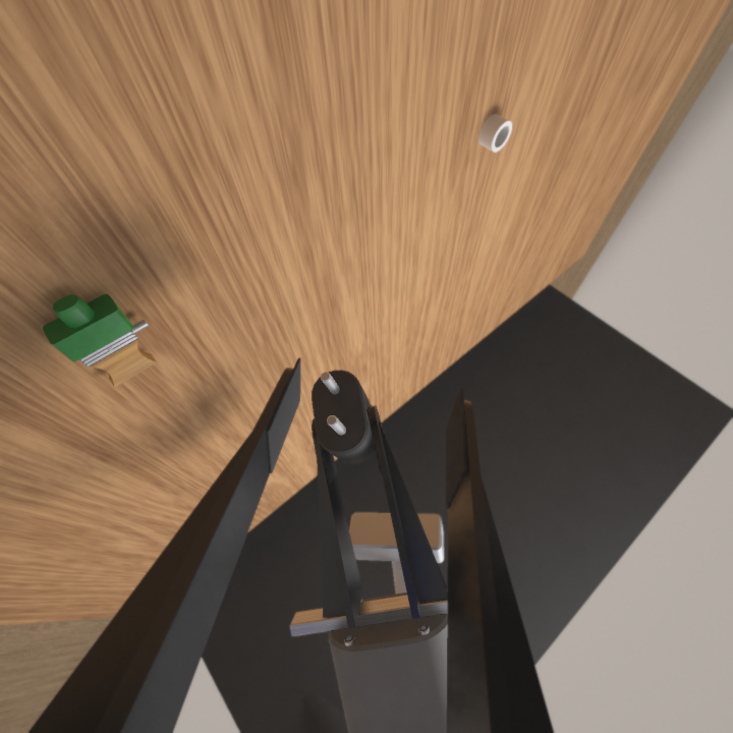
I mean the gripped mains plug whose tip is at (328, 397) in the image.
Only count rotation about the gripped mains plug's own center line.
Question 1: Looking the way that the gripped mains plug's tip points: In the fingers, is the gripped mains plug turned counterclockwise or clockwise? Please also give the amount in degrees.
1.0° clockwise
